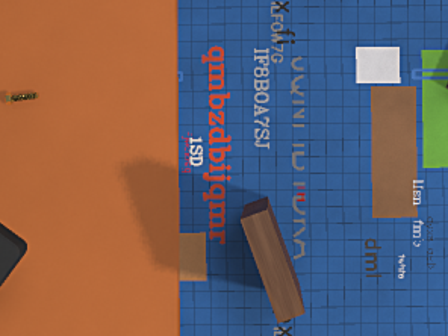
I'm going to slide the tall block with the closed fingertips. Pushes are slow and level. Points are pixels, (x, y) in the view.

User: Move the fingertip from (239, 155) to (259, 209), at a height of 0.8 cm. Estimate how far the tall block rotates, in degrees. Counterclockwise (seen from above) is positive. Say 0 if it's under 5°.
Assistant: 0
